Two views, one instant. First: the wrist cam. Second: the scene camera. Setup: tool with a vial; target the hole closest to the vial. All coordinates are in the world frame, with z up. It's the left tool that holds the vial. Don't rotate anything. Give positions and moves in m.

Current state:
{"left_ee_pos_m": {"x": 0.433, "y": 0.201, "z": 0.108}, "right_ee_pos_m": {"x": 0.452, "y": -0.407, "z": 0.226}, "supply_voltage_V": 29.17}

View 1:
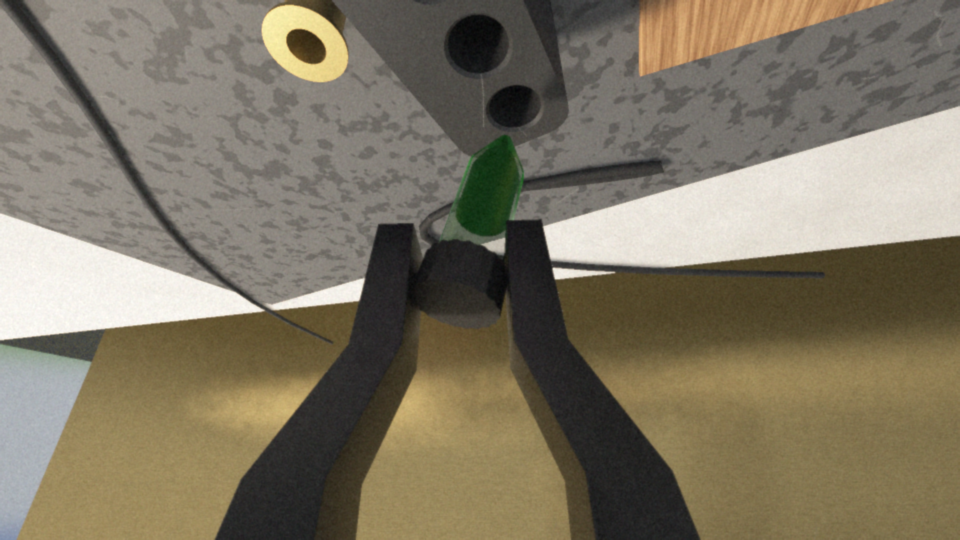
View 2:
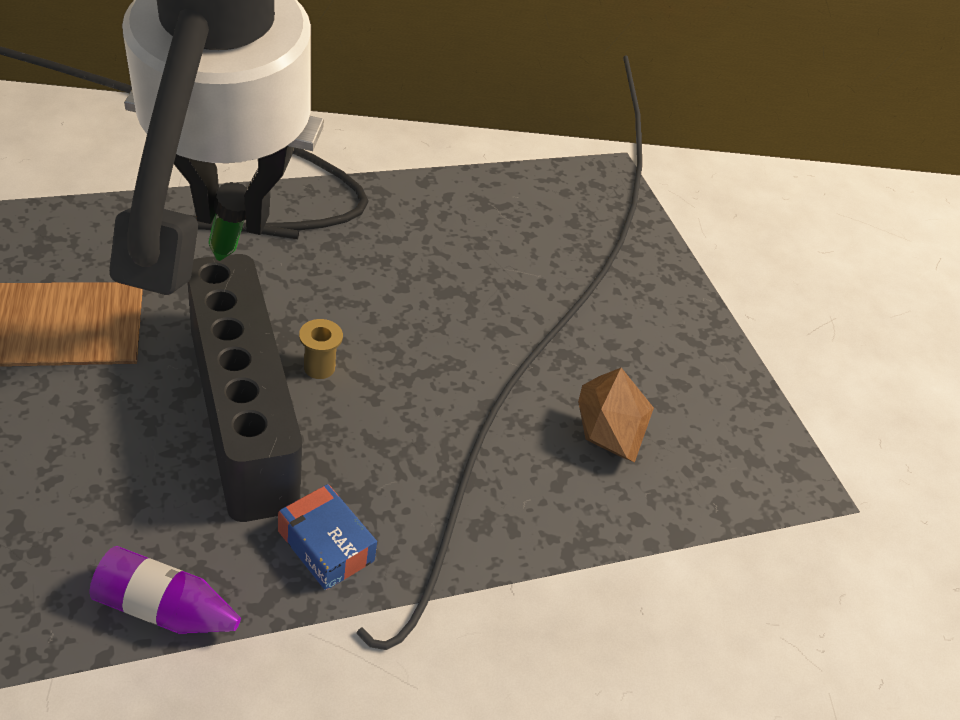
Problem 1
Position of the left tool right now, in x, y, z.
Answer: {"x": 0.433, "y": 0.201, "z": 0.108}
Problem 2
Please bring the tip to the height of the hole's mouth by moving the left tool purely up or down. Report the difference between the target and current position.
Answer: {"x": 0.000, "y": 0.000, "z": -0.014}
